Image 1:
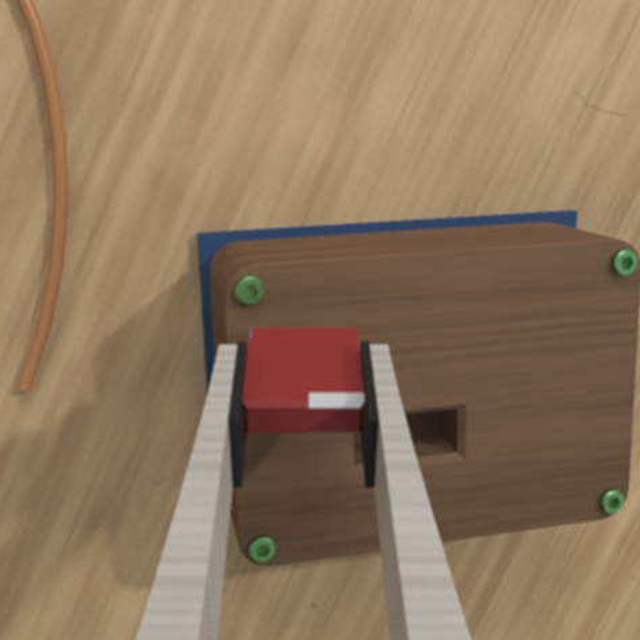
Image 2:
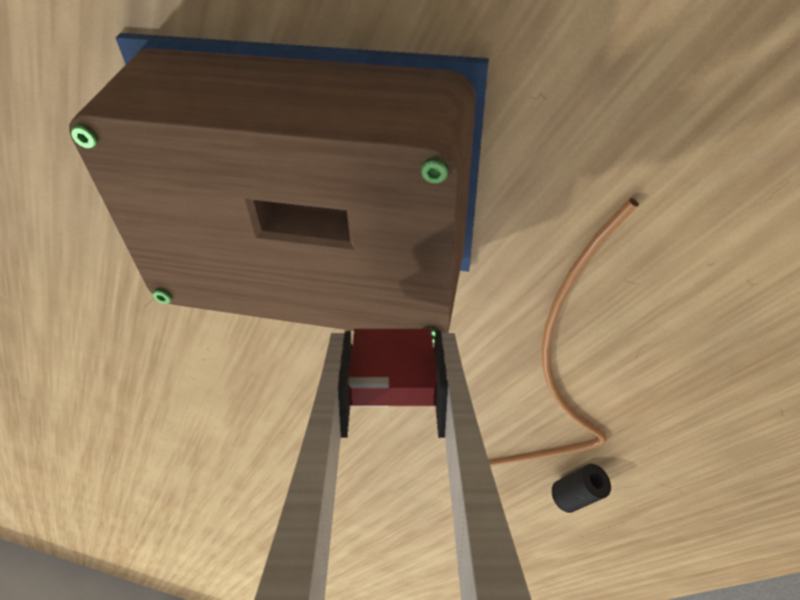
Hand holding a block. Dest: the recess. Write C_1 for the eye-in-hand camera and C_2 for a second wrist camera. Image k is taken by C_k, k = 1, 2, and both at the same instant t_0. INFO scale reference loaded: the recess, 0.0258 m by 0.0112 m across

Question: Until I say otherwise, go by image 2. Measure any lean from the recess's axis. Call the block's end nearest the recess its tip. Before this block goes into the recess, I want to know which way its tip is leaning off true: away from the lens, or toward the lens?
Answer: Away from the lens

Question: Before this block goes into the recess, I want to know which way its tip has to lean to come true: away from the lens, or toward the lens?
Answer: Toward the lens

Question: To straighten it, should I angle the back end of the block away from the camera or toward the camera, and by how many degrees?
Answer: Away from the camera, 21 degrees

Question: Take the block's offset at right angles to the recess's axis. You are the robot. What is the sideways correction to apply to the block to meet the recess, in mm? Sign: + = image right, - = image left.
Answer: -34.1 mm

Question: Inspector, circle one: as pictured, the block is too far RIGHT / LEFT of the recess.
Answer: Right

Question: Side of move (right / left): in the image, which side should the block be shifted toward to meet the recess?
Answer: Left

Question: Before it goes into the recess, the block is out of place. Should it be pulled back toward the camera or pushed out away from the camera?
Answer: Pulled back

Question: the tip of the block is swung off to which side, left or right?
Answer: left
